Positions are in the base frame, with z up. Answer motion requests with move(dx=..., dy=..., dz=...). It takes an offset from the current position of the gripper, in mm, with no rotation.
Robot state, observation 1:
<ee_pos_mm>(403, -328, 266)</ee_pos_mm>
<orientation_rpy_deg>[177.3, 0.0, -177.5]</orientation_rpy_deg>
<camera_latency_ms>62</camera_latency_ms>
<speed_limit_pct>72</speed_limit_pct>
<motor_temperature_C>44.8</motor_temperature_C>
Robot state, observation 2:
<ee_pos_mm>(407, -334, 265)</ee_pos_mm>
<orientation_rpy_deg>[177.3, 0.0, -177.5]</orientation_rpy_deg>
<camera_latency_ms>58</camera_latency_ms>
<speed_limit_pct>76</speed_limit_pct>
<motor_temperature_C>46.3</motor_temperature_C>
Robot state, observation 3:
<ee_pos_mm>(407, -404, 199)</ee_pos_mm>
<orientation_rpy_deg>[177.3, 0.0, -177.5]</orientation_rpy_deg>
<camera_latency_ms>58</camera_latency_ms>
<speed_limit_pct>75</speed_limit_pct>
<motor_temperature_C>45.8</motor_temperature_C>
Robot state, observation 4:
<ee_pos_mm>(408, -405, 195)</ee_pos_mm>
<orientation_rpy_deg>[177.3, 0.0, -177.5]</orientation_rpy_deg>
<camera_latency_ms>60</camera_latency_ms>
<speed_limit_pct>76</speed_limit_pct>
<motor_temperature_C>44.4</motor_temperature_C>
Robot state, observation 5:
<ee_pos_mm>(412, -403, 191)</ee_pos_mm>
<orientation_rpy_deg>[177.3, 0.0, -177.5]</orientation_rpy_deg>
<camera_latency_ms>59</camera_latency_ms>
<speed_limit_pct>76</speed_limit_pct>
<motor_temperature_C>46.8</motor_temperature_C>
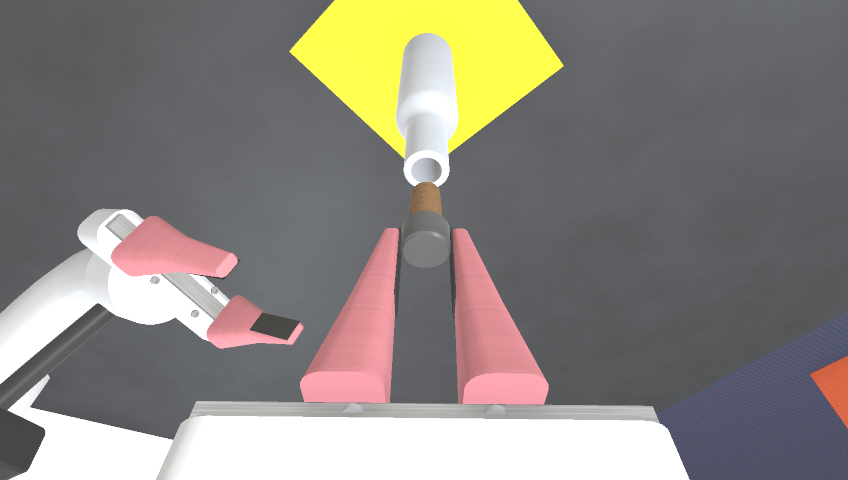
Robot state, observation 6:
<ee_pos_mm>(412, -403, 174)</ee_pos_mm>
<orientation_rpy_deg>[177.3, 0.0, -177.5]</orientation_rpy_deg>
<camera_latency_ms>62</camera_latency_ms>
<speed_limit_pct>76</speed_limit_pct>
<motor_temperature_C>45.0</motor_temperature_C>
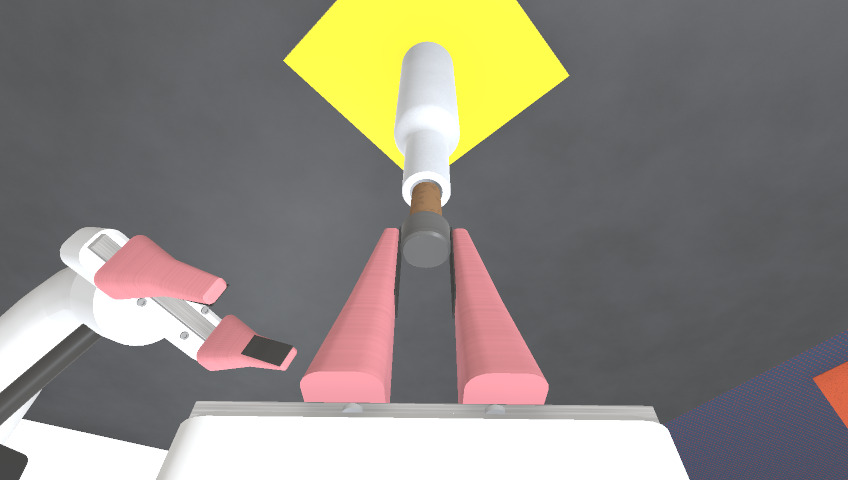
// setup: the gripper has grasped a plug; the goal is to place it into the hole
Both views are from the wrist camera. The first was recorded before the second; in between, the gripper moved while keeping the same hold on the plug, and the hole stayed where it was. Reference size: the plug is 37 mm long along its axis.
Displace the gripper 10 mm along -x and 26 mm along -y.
move(dx=-10, dy=-26, dz=0)

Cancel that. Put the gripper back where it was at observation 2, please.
move(dx=-5, dy=69, dz=91)
